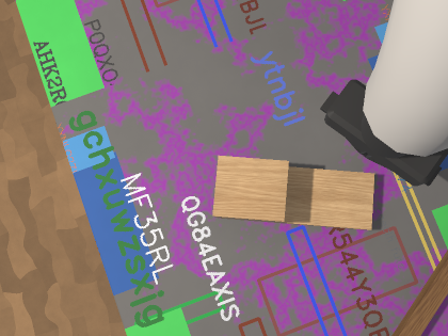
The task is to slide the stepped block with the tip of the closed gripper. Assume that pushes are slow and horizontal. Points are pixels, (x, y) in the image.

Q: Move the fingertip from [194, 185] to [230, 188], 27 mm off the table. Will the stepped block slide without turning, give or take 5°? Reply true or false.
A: true

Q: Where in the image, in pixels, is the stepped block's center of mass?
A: [275, 193]

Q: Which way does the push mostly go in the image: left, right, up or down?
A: right
